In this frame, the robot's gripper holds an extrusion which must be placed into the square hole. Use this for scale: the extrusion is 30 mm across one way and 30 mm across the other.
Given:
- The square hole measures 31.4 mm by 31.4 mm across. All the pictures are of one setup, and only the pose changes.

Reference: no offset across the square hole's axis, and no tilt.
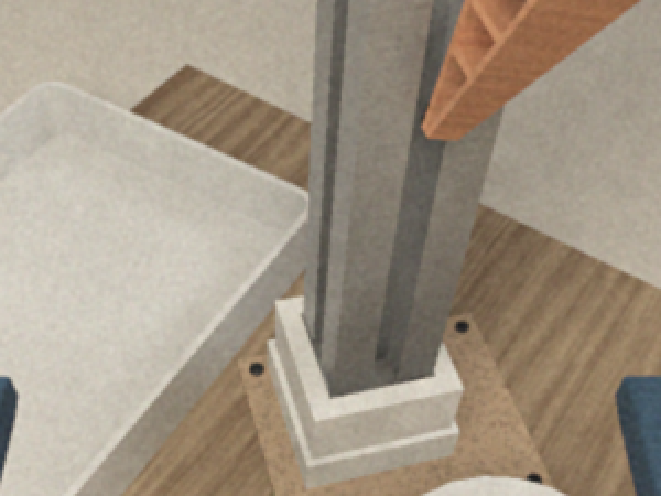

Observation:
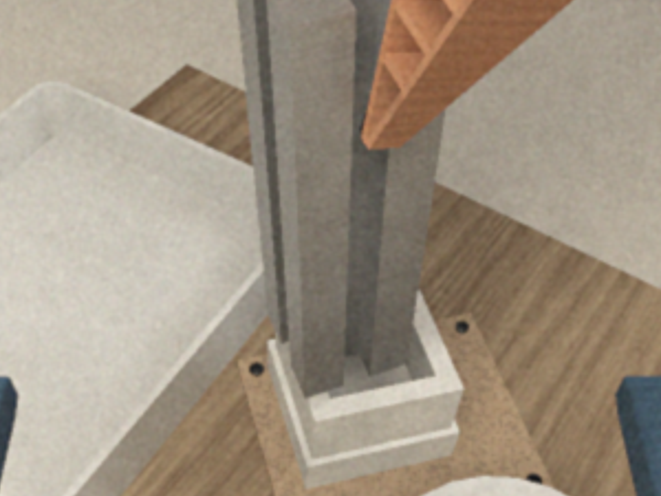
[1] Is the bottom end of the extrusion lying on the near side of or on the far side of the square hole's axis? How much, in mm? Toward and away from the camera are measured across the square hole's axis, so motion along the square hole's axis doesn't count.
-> 4.3 mm to the near side
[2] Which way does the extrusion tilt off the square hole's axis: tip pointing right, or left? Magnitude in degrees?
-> 2.4° right
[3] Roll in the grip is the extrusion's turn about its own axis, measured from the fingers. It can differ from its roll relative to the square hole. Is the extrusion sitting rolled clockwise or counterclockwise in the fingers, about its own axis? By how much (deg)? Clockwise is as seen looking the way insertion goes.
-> 0.0°
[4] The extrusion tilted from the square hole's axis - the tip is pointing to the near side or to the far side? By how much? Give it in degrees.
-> 4.1° to the far side
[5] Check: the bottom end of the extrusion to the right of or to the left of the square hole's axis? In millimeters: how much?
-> 8.8 mm left
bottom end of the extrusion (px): x=336, y=338

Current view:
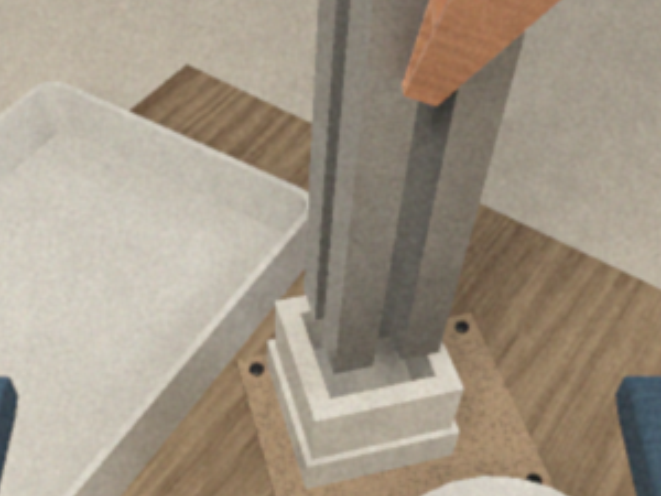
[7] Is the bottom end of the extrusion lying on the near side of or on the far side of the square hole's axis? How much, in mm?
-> 0.2 mm to the far side
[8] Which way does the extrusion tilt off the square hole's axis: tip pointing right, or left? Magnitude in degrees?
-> 0.2° left
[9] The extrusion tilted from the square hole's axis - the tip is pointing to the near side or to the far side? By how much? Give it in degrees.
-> 0.1° to the near side
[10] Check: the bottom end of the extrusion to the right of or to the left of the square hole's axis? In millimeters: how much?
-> 0.0 mm
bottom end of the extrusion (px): x=370, y=321

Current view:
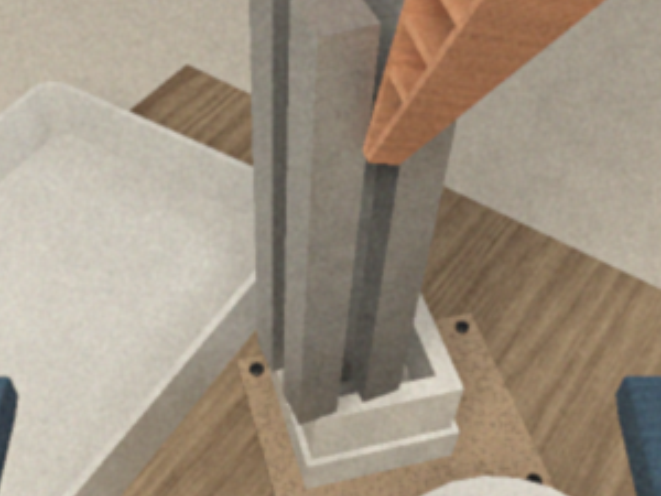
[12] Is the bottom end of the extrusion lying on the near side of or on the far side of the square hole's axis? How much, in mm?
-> 11.1 mm to the near side
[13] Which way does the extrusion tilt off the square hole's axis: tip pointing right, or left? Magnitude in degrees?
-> 0.0°
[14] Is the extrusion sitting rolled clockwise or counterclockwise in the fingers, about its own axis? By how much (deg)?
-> 8.0° counterclockwise
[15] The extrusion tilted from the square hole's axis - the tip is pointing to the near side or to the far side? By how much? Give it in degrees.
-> 0.0°
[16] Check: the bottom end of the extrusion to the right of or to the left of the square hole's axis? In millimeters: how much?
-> 10.4 mm left
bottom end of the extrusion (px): x=327, y=366

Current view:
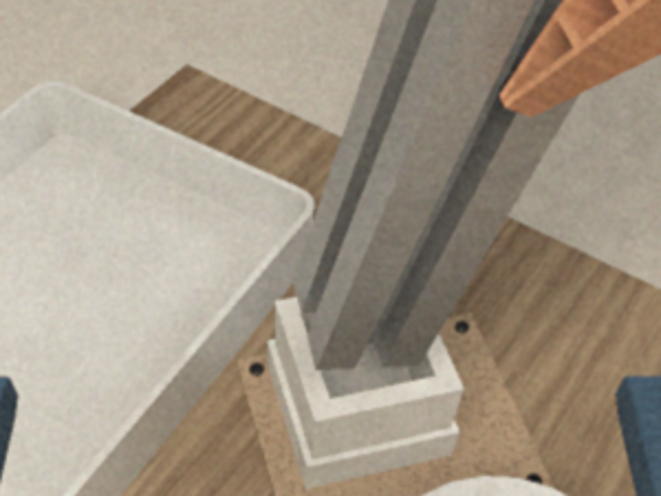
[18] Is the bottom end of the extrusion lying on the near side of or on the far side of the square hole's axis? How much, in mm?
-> 2.3 mm to the near side
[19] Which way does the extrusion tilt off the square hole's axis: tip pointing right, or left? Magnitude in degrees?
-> 11.5° left
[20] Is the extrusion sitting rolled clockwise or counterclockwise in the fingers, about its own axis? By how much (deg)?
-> 0.0°
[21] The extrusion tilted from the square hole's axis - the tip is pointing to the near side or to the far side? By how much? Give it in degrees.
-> 1.8° to the near side
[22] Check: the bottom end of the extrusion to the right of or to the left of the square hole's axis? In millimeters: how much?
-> 3.9 mm left
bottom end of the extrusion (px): x=355, y=323

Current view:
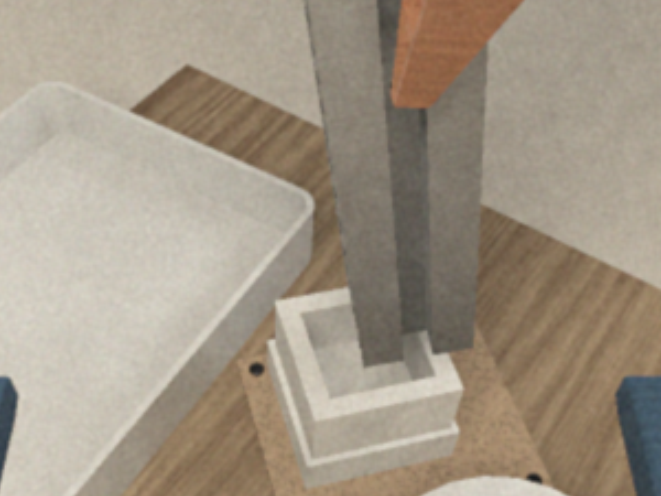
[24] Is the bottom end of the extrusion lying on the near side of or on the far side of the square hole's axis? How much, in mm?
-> 3.2 mm to the far side
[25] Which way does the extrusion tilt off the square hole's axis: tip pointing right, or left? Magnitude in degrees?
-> 9.0° right
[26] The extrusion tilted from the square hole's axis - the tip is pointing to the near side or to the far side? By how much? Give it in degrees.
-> 4.6° to the far side
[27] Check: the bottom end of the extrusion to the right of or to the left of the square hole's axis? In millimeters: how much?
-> 10.1 mm right
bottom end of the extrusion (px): x=408, y=313
